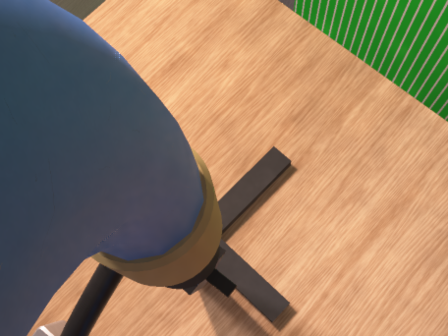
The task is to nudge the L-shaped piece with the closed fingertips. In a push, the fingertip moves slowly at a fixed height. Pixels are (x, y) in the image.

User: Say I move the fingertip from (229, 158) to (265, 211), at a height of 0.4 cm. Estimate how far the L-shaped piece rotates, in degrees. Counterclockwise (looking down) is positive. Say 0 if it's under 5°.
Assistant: -21
